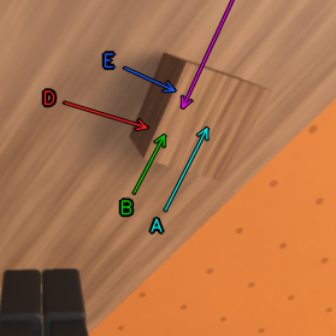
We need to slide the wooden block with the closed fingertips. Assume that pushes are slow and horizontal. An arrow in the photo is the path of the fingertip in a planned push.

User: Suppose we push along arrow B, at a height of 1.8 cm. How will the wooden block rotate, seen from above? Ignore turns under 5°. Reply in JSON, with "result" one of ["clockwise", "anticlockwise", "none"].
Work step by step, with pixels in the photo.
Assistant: The push goes from (133, 193) to (164, 135).
In the photo, it goes mostly up.
The center of mass is at (192, 116).
The push's line passes left of the center of mass.
Pushing up, left of the center of mass, turns it clockwise.
Answer: {"result": "clockwise"}
